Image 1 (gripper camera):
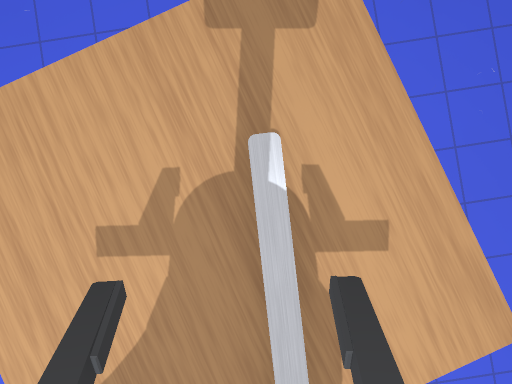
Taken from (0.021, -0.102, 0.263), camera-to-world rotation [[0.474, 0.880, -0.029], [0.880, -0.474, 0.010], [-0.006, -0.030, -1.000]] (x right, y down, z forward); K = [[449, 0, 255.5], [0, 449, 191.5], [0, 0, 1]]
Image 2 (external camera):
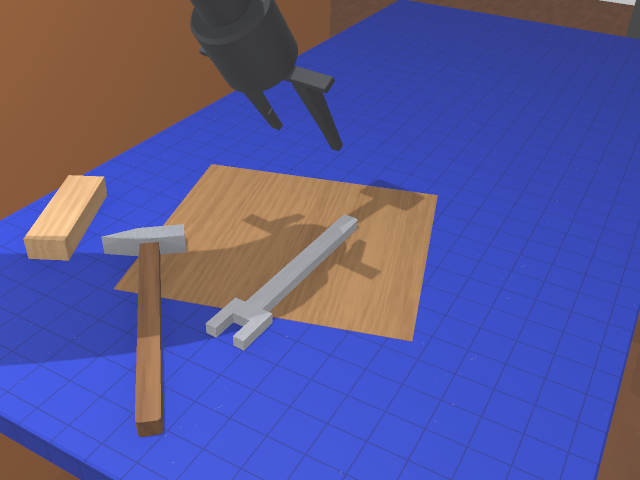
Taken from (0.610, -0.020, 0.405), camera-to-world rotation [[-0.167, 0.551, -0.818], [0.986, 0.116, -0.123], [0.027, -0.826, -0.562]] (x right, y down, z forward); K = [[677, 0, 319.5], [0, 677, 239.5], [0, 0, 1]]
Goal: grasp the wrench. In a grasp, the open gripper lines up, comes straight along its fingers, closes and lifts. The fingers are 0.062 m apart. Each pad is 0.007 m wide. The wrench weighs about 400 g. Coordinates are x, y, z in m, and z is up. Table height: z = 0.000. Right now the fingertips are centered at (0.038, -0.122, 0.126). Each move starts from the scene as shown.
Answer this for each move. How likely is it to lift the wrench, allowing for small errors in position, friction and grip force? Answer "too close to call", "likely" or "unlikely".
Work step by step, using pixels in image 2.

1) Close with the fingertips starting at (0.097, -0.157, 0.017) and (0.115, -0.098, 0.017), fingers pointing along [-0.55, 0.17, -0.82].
Open fingertips: (257, 262) and (314, 281)
Their height above the table: 0.017 m
Way in: clear.
Between the pads: nothing. They close 0.005 m short of it.
Answer: unlikely

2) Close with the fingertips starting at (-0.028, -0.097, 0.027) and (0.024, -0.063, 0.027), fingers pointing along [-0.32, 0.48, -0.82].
Open fingertips: (338, 196) and (363, 224)
Their height above the table: 0.027 m
Way in: clear.
Between the pads: nothing. They close 0.017 m short of it.
Answer: unlikely

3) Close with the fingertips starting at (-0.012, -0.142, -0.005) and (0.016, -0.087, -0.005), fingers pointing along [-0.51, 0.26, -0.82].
Open fingertips: (294, 223) and (340, 243)
Their height above the table: -0.005 m
Way in: a finger hits the wrench at (333, 237).
Answer: unlikely

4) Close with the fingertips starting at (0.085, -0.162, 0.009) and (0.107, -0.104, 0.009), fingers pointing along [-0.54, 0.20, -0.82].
Open fingertips: (255, 261) and (309, 281)
Their height above the table: 0.009 m
Way in: clear.
The fingers overlap it by 0.004 m from their tips.
Width at the pads: 0.018 m
Once gripped, the pads press on it head-on.
Weight: about 400 g
Center of mass: (289, 277)
The pads can hold that.
Answer: likely

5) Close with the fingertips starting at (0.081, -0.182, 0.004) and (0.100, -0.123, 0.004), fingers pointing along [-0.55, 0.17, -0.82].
Open fingertips: (237, 261) and (291, 279)
Their height above the table: 0.004 m
Way in: a finger hits the wrench at (288, 278).
Answer: unlikely
